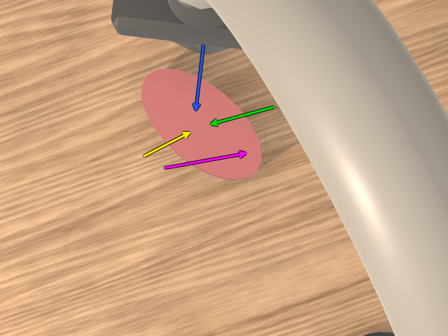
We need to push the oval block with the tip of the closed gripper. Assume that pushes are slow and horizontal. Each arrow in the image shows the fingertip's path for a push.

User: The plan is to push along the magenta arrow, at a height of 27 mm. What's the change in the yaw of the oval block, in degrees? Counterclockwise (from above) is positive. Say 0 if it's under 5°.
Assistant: 33
